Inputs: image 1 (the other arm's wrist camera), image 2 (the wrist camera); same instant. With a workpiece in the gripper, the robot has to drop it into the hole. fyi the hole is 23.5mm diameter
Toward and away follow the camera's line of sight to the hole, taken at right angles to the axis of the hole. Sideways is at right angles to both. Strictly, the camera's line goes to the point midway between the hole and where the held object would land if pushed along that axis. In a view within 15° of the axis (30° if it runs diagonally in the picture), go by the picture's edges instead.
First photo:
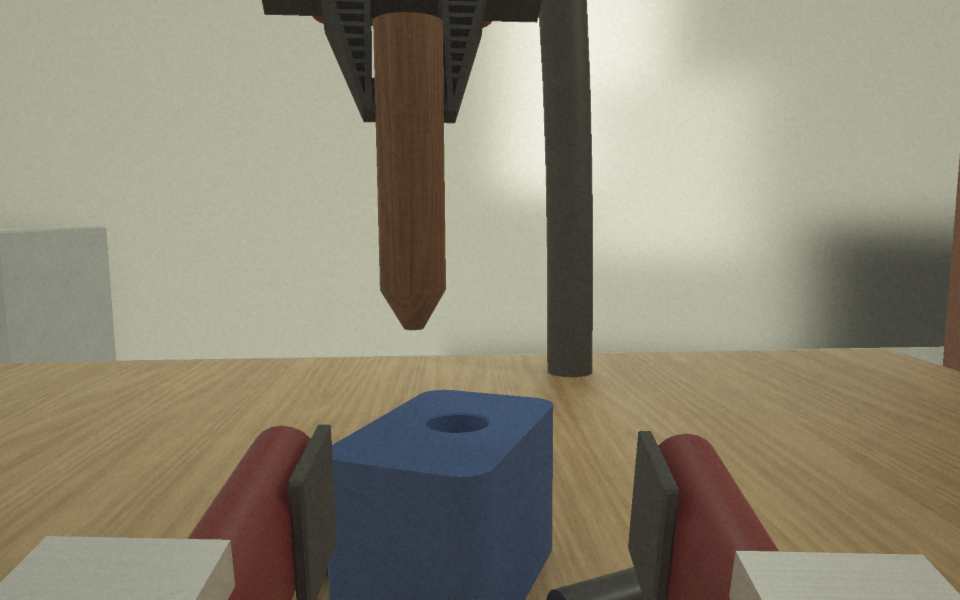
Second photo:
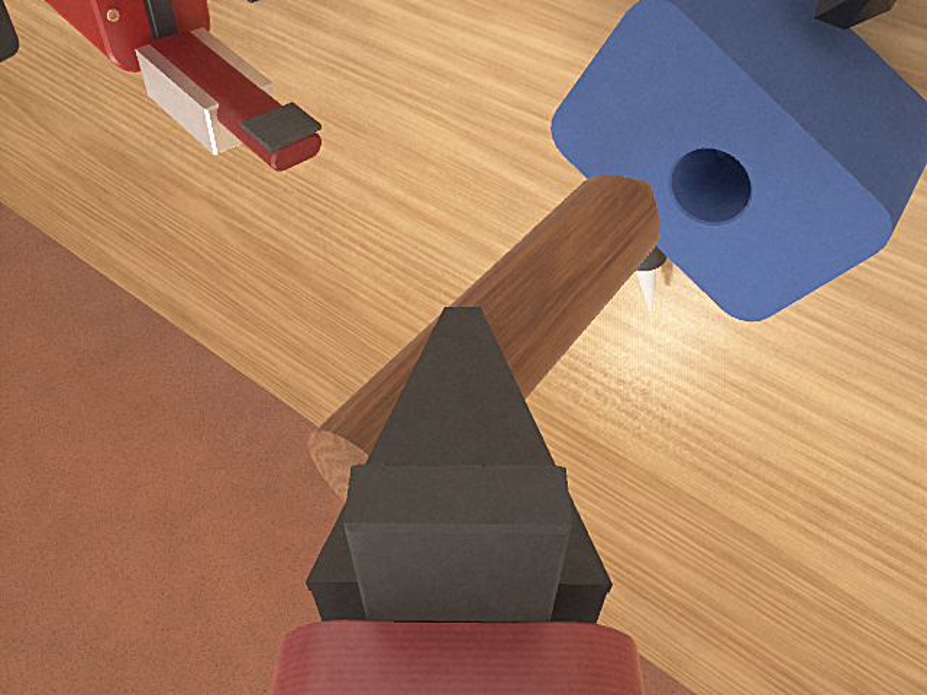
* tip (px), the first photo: x=413, y=328
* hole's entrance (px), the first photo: x=457, y=422
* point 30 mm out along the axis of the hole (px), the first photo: x=456, y=343
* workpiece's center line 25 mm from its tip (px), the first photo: x=412, y=258
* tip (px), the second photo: x=640, y=192
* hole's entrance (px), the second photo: x=708, y=187
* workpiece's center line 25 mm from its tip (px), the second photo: x=591, y=243
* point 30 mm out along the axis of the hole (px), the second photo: x=665, y=239
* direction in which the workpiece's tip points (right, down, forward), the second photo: [0.59, -0.59, 0.56]
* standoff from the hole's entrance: 37 mm
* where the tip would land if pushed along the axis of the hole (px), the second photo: x=699, y=130
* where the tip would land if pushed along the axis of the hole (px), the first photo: x=415, y=430
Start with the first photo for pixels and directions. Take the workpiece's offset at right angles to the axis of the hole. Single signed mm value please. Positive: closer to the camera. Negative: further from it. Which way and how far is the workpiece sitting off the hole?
8
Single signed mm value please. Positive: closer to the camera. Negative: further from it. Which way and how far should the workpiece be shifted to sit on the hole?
-8
